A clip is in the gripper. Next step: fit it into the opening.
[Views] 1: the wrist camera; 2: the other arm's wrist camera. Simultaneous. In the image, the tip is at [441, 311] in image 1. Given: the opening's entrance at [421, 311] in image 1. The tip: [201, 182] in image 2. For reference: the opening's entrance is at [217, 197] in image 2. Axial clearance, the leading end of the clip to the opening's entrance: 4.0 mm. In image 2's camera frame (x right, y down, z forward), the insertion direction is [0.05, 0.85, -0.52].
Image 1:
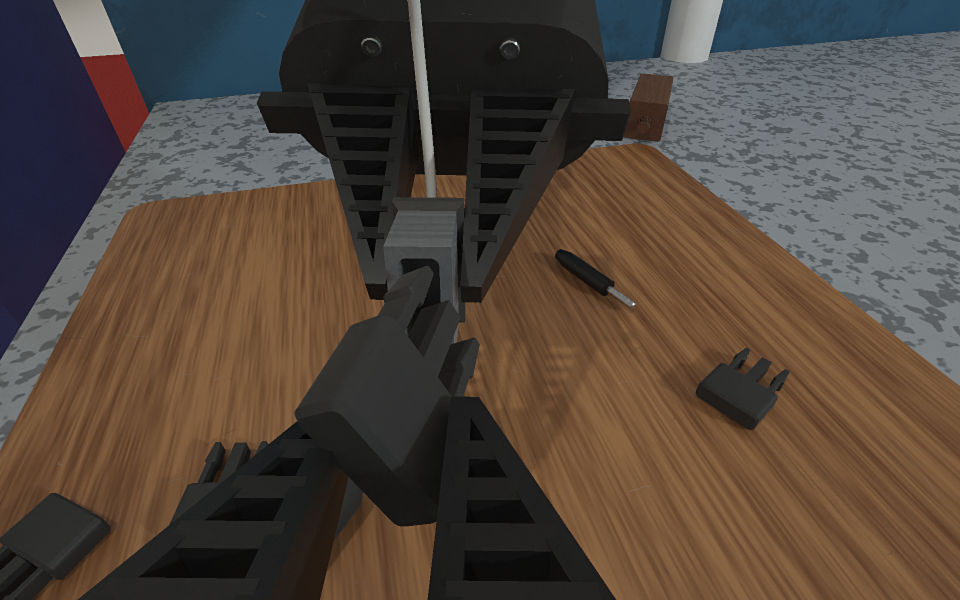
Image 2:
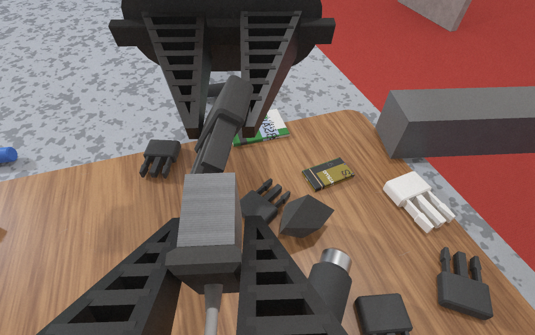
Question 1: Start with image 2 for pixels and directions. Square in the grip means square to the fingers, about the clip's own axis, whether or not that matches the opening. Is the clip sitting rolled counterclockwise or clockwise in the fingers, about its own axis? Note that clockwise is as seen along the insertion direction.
Counterclockwise
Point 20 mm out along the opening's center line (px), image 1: [407, 376]
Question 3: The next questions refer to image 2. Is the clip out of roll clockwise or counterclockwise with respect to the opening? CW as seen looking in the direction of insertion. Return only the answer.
Counterclockwise
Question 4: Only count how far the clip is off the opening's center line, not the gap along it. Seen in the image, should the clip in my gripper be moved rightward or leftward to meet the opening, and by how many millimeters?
Rightward, 4.8 mm
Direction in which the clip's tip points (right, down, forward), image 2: [-0.14, 0.78, -0.60]
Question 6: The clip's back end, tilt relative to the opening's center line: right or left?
Right
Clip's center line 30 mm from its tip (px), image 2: [225, 113]
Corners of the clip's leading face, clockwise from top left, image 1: [400, 275], [428, 265], [480, 345], [453, 352]
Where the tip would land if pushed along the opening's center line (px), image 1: [443, 300]
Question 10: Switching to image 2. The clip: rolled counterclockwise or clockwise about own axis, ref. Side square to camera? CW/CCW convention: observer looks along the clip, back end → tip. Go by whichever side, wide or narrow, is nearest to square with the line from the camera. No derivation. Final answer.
Counterclockwise
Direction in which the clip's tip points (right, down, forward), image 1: [0.20, -0.58, 0.79]
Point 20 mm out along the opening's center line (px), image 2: [220, 142]
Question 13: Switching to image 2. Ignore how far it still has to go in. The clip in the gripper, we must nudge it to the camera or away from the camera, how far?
Away from the camera, 1.7 mm.
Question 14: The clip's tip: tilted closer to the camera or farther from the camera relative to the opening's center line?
Closer
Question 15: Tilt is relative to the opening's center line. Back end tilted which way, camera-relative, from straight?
Away from the camera.
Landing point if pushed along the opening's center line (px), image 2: [200, 194]
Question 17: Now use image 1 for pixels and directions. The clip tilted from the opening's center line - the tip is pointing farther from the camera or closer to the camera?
Closer
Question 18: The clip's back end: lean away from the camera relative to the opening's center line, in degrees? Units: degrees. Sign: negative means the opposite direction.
7.8
